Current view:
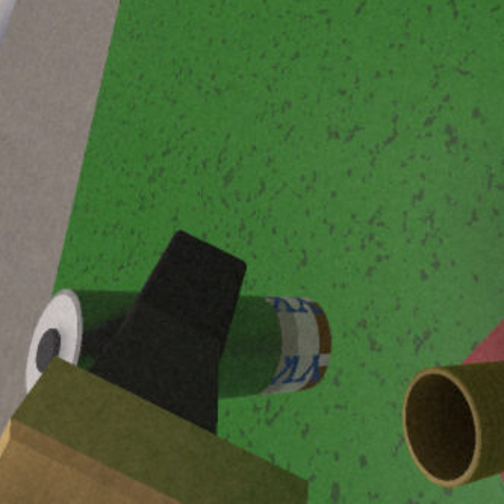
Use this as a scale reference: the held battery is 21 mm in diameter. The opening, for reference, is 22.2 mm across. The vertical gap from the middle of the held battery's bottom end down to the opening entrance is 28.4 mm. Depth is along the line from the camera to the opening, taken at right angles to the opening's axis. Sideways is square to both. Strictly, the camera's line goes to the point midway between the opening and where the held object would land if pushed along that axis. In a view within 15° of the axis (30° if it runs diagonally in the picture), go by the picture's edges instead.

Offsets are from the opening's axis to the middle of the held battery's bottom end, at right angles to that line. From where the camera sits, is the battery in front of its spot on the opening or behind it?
behind
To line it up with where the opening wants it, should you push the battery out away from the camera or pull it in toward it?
Pull in
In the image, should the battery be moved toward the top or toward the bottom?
Bottom
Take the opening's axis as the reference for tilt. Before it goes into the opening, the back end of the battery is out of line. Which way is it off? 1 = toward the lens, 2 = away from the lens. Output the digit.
1
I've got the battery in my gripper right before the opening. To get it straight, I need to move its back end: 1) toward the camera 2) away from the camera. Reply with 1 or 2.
2
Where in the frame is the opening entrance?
(438, 425)
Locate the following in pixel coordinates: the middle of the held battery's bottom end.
(303, 342)
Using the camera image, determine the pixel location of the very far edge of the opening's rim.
(406, 426)
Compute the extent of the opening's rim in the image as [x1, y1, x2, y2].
[405, 373, 475, 480]
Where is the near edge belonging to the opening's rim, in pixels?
(474, 423)
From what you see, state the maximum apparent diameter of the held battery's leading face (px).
92 px
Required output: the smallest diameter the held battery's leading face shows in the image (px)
55 px
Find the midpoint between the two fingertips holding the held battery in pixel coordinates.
(173, 325)
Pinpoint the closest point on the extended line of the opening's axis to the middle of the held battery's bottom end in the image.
(366, 439)
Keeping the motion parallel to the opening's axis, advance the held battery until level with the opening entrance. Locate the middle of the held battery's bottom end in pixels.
(373, 339)
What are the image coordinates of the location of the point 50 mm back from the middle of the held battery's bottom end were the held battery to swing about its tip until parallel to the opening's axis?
(136, 348)
